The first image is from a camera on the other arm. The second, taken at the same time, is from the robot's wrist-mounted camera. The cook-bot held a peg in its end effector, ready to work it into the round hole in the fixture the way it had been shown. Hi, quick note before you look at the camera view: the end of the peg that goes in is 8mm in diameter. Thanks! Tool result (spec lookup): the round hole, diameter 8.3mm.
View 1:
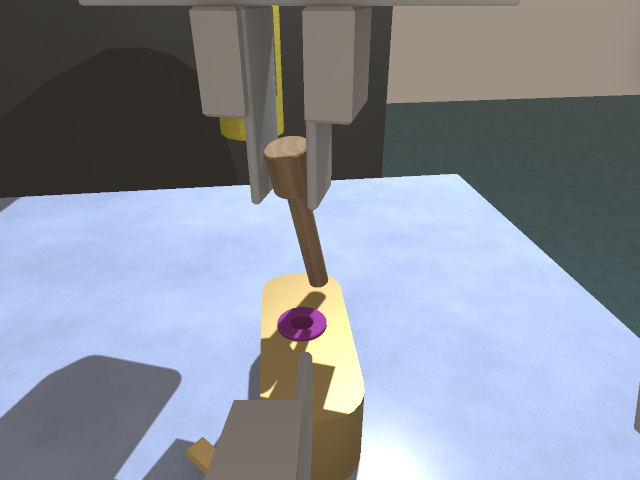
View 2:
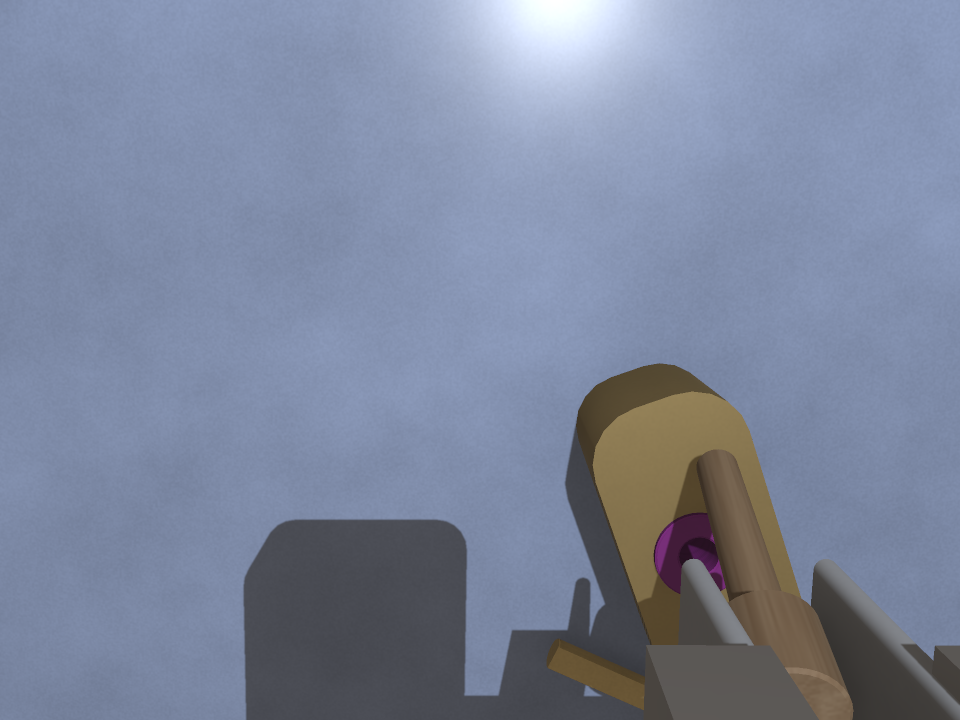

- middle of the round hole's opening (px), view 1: [301, 321]
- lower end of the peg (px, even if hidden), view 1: [319, 282]
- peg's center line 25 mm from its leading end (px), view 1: [308, 236]
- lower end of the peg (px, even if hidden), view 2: [716, 463]
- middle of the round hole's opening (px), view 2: [699, 557]
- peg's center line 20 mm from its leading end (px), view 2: [733, 521]
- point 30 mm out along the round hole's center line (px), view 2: [745, 631]
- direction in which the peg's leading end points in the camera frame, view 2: [0.12, -0.39, 0.91]
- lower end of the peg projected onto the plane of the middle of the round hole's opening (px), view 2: [711, 458]
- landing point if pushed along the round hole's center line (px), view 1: [319, 289]

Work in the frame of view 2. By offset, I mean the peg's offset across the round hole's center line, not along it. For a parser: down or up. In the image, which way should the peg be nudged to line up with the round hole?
down

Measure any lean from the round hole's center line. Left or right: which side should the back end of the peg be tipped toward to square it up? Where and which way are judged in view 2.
Right

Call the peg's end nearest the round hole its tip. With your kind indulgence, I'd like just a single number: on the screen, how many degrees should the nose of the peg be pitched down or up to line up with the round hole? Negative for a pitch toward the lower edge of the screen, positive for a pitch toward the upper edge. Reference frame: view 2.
-13°

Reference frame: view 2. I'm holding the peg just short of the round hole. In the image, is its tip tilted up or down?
Up

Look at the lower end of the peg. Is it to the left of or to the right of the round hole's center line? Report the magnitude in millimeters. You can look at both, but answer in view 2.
1 mm right

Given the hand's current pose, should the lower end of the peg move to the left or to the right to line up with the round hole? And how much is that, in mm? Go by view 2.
1 mm left
